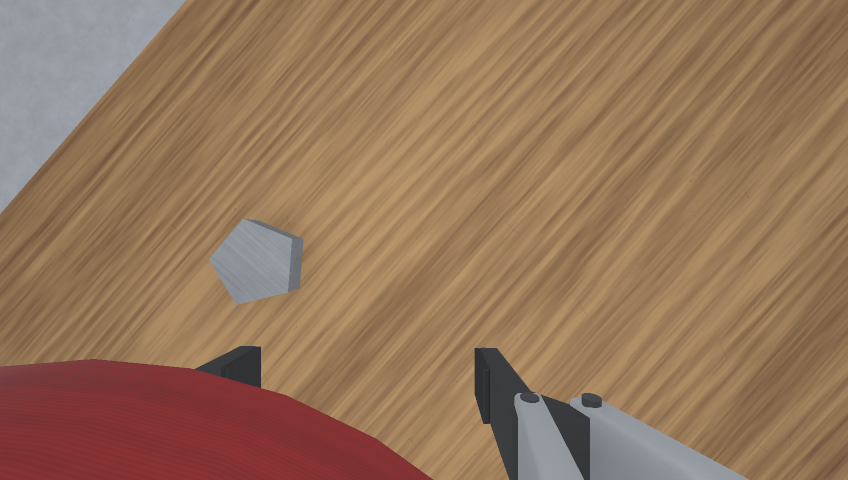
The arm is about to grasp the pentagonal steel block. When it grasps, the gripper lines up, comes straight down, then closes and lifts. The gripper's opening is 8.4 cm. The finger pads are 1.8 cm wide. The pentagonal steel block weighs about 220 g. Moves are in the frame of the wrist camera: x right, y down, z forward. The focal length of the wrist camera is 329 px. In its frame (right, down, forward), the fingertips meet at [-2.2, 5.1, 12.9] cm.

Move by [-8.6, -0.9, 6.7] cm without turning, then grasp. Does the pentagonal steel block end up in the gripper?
No.

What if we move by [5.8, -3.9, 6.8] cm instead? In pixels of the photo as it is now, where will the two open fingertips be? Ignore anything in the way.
[413, 259] and [553, 260]
